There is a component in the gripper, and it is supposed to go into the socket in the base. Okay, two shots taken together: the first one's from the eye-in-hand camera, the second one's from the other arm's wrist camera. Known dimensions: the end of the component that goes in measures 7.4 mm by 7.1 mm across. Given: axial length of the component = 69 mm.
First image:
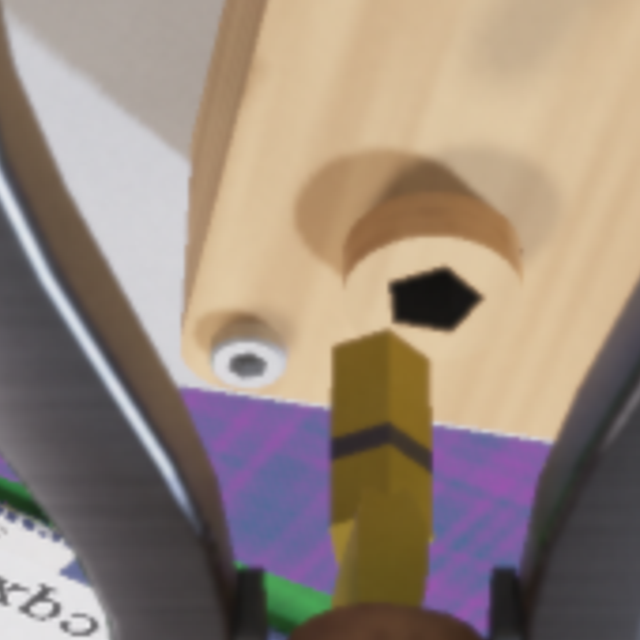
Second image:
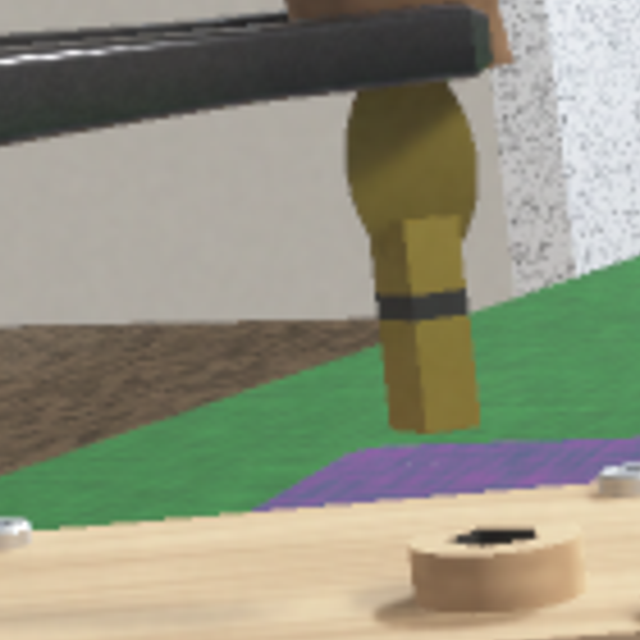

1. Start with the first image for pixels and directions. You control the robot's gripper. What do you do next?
Roll the component 2° clockwise, as seen from its rear end. Move the component 4.1 mm right and 4.6 mm to the far side. Then slide it straight in.
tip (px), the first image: (377, 361)
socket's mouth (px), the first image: (432, 300)
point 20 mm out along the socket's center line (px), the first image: (436, 508)
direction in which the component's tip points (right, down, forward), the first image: [0.00, -0.84, 0.54]
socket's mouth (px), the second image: (494, 536)
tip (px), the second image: (439, 426)
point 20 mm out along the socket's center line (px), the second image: (467, 288)
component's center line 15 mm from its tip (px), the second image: (418, 236)
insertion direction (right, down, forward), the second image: [0.10, 0.99, -0.04]
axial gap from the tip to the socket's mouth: 10.0 mm
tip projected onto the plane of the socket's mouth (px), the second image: (453, 553)
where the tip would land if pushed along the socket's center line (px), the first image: (377, 259)
